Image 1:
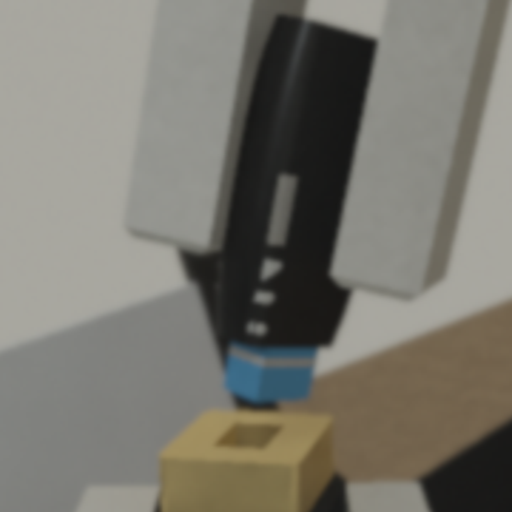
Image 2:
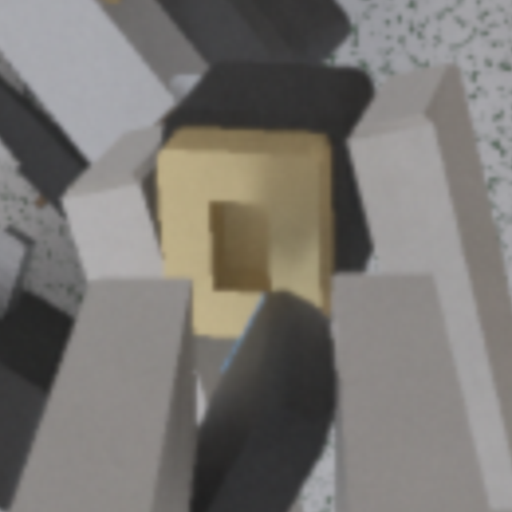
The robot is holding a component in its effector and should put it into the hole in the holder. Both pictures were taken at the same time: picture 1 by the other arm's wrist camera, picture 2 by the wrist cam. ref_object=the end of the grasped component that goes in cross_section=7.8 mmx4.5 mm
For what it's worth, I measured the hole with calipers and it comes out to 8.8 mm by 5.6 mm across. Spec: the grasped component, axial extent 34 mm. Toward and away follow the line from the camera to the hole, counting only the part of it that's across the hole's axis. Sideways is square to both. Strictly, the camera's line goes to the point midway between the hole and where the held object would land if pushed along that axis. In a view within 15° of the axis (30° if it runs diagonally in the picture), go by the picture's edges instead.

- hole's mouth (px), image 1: (249, 435)
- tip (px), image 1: (266, 394)
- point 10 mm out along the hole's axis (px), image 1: (246, 341)
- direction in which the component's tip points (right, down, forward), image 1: [-0.20, 0.93, 0.32]
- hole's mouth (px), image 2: (240, 247)
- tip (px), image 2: (266, 339)
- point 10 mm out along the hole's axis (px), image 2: (214, 290)
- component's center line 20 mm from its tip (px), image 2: (262, 420)
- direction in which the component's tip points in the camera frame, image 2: [-0.01, -0.39, 0.92]
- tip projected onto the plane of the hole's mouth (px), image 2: (280, 312)
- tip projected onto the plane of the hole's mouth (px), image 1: (267, 454)

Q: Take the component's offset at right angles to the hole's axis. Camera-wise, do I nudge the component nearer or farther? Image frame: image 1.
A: farther

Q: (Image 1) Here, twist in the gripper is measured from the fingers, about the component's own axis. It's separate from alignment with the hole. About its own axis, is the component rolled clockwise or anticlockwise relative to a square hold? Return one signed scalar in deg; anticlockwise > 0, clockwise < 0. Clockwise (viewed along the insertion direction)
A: -29

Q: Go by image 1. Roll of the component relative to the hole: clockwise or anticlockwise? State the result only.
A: clockwise

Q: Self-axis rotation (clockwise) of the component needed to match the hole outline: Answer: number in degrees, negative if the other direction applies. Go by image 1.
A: -29

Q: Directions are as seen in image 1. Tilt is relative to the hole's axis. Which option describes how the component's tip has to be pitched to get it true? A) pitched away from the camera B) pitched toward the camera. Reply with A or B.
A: A

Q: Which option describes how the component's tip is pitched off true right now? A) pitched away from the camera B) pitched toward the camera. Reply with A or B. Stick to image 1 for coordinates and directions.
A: B

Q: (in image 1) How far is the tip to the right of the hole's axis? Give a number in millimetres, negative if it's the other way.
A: 1.8

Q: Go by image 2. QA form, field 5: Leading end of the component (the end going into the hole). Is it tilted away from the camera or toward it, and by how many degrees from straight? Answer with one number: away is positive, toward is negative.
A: 11°

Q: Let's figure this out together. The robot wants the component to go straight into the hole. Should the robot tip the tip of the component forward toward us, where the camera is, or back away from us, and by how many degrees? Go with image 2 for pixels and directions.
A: Forward toward us, 11 degrees.
